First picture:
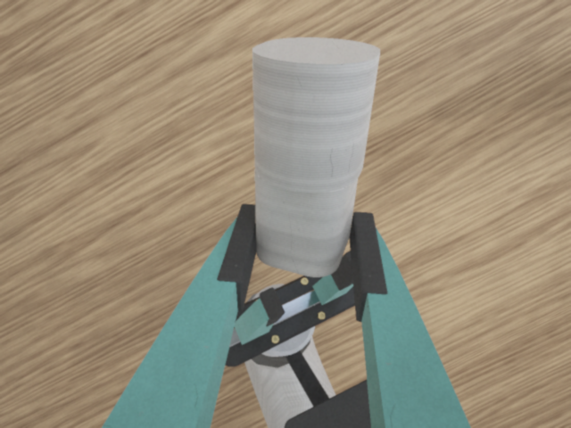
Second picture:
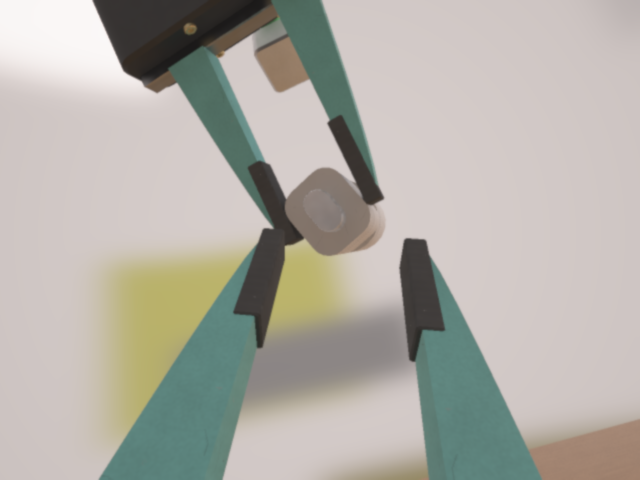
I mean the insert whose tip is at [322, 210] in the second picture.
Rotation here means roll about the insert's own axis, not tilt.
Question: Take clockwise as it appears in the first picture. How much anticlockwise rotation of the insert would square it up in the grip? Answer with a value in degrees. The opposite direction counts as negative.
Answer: 15
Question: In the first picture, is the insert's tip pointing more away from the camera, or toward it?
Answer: Away
